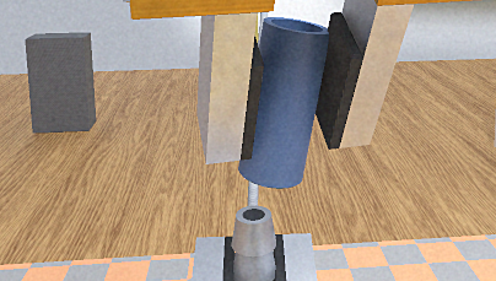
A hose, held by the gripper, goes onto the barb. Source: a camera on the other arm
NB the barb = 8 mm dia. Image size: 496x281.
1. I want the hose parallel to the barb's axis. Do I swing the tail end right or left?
Left
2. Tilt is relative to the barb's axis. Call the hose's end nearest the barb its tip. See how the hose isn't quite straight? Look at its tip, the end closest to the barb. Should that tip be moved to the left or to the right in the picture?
Right
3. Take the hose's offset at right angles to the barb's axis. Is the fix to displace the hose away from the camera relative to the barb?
Yes
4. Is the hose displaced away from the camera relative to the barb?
No
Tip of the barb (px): (253, 214)
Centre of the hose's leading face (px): (270, 174)
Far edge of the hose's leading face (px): (269, 160)
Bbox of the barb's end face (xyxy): [236, 205, 271, 224]
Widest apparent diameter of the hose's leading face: 65 px
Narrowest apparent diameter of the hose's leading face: 27 px
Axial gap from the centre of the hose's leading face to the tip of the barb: 9 mm
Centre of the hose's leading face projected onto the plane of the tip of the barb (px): (270, 223)
